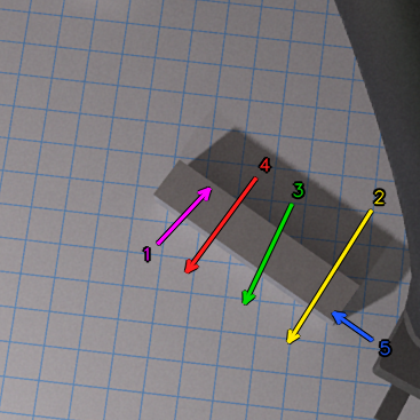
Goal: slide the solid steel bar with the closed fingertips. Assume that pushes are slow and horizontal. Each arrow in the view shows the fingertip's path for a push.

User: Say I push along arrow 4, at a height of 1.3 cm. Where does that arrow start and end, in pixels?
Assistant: From (255, 178) to (187, 270)

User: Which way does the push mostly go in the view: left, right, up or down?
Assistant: down

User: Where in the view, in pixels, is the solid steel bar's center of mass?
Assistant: (255, 243)

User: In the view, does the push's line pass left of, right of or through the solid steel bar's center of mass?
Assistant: Left of it

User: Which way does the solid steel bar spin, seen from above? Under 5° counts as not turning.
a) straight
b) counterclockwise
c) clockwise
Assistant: b
